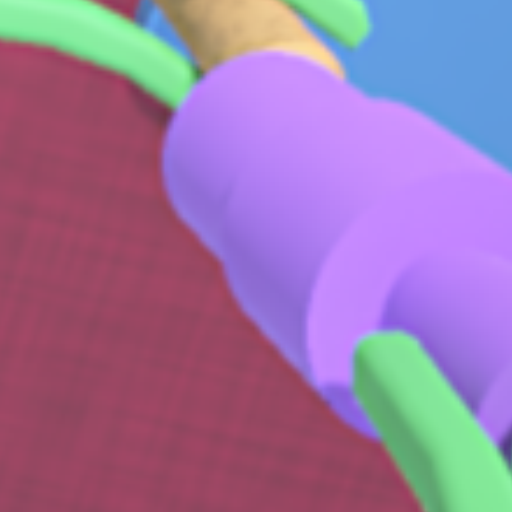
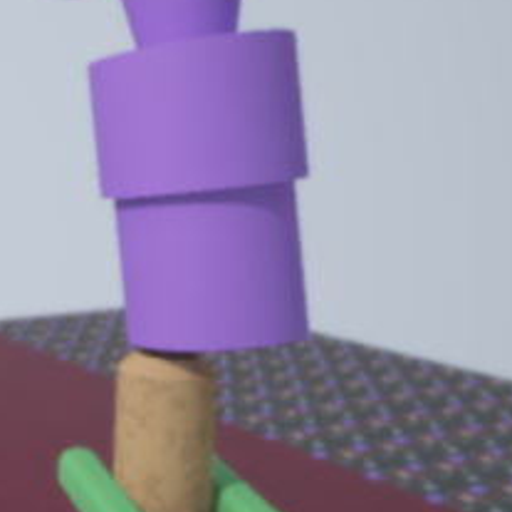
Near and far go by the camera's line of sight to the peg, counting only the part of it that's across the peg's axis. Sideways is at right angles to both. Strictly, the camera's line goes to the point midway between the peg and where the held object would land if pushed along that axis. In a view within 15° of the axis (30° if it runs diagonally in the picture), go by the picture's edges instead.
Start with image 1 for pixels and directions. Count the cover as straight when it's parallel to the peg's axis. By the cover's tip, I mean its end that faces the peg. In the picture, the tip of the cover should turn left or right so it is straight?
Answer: right

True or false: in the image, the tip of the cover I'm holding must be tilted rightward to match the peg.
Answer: True

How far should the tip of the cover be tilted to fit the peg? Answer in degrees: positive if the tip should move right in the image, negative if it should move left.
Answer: +7°

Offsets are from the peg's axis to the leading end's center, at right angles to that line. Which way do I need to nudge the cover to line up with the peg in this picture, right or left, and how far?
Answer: Right, 3.9 mm

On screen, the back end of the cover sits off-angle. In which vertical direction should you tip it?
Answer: Down

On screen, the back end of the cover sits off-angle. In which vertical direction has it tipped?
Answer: Up

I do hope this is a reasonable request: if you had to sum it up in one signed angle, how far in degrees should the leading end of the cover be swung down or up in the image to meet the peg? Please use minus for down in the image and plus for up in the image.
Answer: +3°

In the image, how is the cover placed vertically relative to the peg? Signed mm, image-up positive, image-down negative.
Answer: -4.0 mm

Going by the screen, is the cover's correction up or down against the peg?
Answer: The correction is up on the screen.

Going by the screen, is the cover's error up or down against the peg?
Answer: The error is down on the screen.
